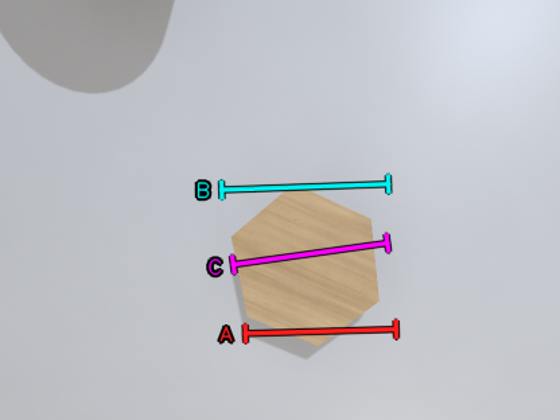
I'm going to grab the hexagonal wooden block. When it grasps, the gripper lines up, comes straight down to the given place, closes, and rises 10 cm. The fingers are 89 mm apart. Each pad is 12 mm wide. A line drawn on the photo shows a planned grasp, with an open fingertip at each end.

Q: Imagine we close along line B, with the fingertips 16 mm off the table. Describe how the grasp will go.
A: It slips out as the fingers close.
